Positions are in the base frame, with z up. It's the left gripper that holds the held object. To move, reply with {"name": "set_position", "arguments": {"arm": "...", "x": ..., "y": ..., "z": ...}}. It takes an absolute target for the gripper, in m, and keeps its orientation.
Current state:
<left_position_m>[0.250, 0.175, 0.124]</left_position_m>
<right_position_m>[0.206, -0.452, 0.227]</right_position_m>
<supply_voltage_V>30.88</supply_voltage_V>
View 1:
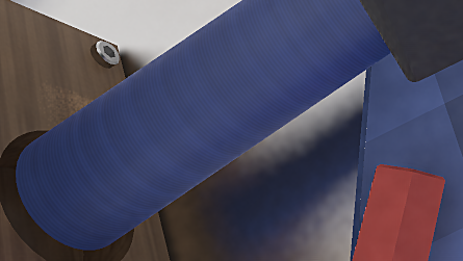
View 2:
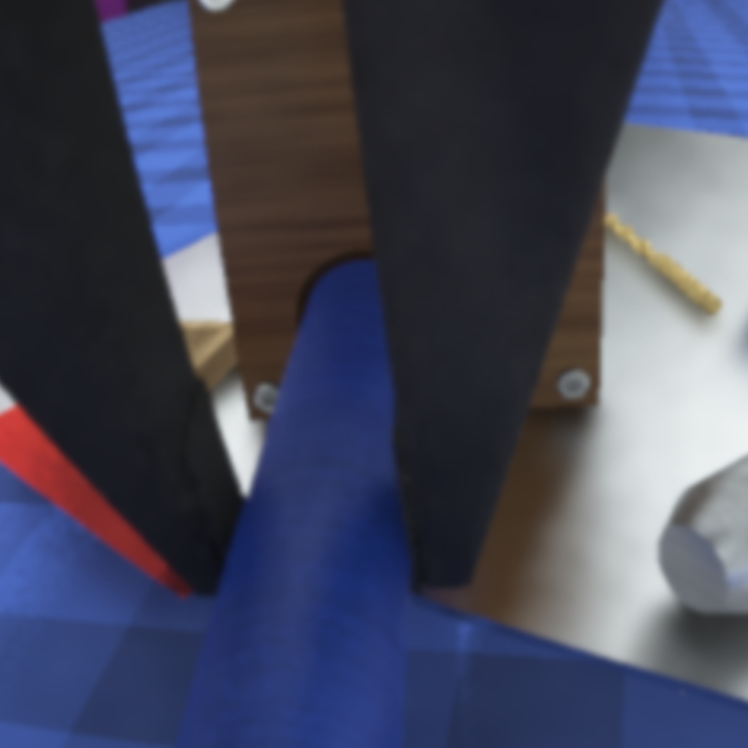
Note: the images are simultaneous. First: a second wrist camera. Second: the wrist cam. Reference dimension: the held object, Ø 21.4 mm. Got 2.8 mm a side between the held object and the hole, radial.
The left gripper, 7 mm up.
{"name": "set_position", "arguments": {"arm": "left", "x": 0.250, "y": 0.175, "z": 0.131}}
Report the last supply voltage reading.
30.88 V
